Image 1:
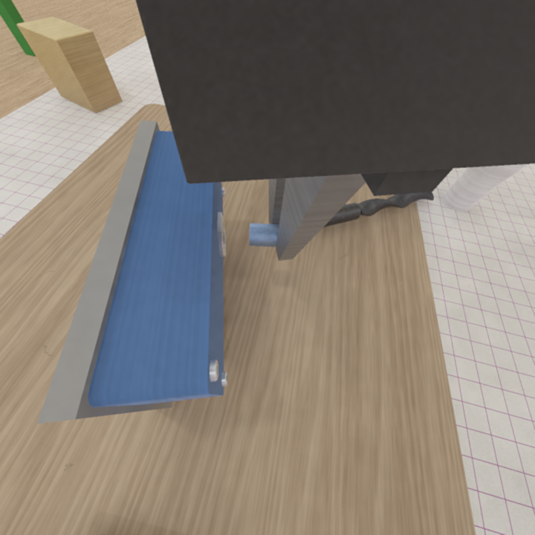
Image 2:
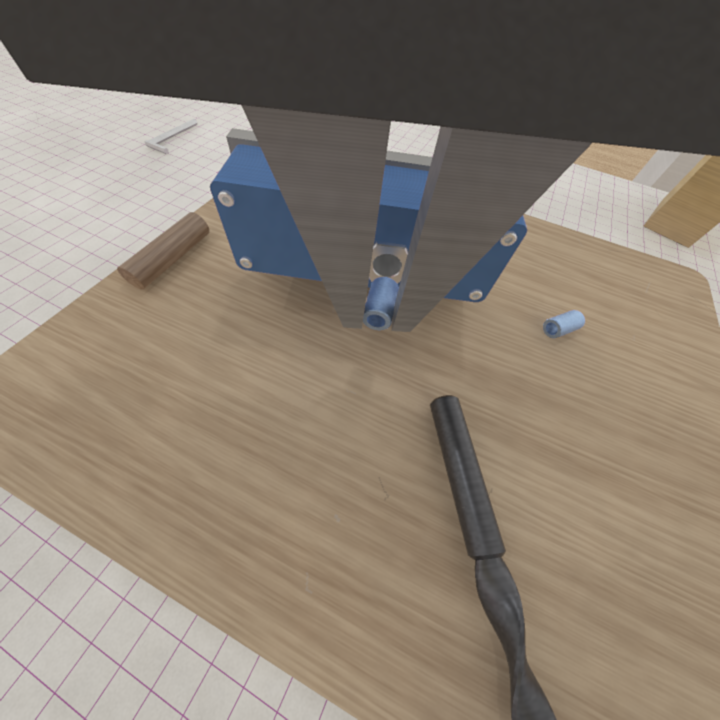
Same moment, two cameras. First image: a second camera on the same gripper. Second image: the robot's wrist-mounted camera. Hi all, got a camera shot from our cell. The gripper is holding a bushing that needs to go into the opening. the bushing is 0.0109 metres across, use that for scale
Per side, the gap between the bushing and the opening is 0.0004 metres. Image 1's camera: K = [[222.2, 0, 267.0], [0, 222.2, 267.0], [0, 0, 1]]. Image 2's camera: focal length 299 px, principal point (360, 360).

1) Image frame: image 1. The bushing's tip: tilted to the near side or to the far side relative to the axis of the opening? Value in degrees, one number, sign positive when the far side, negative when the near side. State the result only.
4.8
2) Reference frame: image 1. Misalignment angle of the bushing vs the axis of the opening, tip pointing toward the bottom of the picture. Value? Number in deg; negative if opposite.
-4.9
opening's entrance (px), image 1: (223, 235)
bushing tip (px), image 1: (249, 234)
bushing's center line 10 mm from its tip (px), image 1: (270, 235)
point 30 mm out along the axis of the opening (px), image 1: (285, 233)
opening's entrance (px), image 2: (386, 266)
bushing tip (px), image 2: (384, 287)
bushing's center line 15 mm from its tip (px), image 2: (377, 316)
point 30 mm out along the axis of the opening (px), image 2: (381, 323)
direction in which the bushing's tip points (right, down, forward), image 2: [0.23, -0.82, 0.52]
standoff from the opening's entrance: 12.3 mm
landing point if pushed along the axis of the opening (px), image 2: (387, 266)
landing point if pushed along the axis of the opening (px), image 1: (223, 235)
